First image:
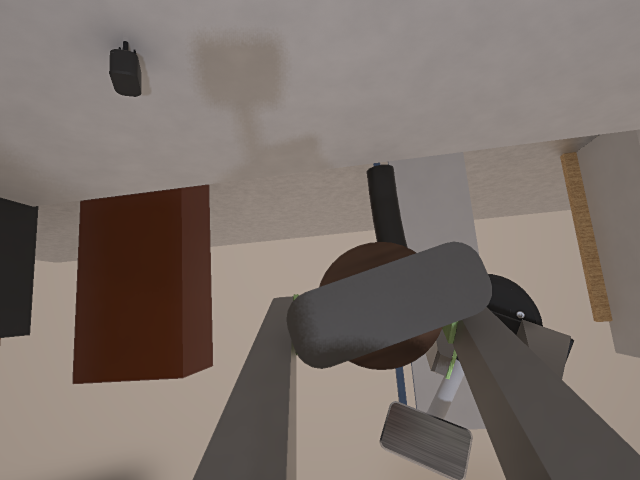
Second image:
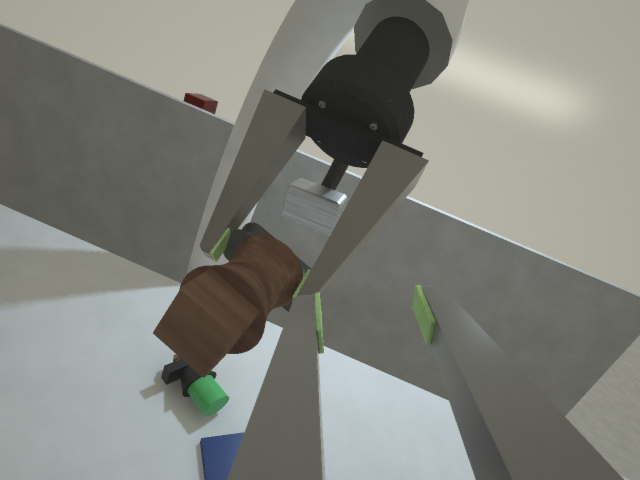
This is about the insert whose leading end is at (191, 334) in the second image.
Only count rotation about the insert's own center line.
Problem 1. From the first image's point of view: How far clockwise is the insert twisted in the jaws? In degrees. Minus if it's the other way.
-14.8
